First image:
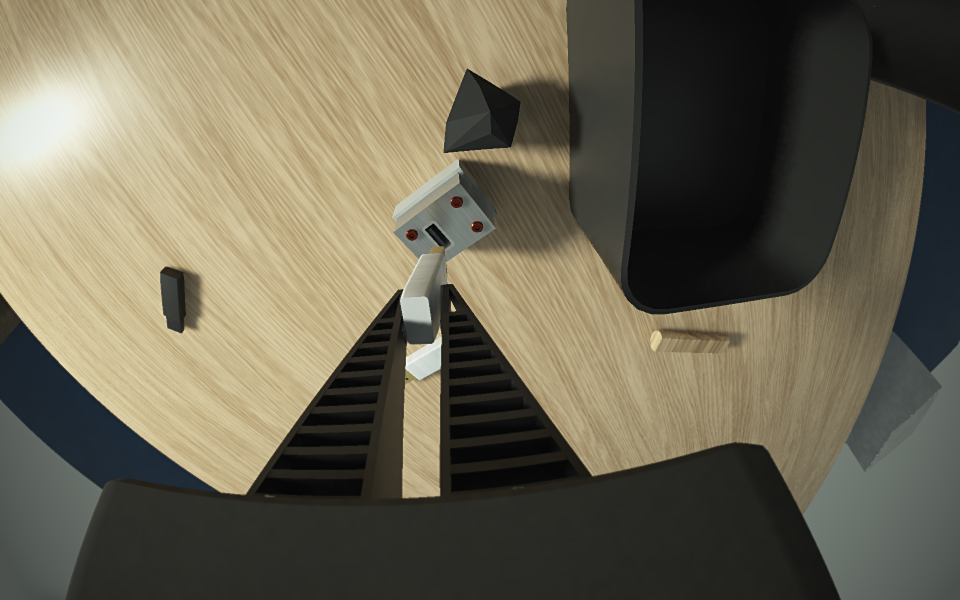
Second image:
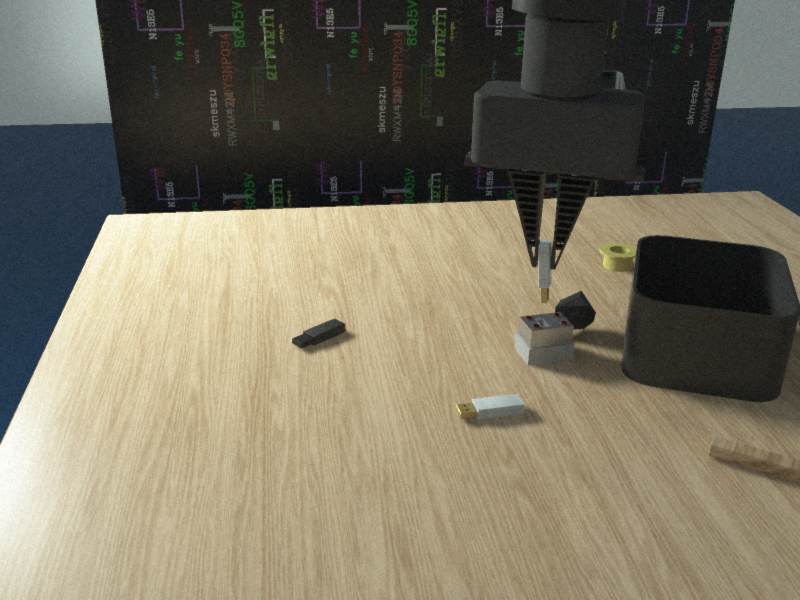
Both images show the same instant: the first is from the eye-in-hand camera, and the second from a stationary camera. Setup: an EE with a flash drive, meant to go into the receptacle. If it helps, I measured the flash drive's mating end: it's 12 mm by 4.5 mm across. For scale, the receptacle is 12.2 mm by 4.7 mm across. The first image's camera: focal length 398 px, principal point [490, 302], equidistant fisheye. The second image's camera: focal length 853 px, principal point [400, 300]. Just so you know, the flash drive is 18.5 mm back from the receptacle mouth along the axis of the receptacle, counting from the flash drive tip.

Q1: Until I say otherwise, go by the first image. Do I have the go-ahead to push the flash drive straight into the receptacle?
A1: Not yet. Tilt the flash drive's rear end 7° right and 9° away from the camera, pivoting on its tip. Turn it 32° counterclockwise, as seen from its rear end. Shift the flash drive 0.9 mm left and 1.1 mm toward the camera. Then slide it straight in.
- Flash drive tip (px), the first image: [440, 261]
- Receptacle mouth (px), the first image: [438, 236]
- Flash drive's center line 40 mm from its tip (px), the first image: [420, 312]
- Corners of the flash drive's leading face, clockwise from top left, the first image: [432, 246], [444, 245], [447, 276], [436, 277]
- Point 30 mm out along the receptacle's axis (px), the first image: [437, 275]
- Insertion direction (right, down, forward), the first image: [-0.10, -0.58, 0.81]
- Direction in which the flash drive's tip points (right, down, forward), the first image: [0.02, -0.44, 0.90]
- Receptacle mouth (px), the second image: [542, 322]
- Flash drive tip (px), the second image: [545, 301]
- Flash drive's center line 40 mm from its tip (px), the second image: [545, 248]
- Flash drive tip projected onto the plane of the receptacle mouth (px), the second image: [542, 323]
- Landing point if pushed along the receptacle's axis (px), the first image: [440, 239]

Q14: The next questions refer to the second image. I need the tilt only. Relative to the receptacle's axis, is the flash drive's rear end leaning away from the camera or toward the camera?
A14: Away
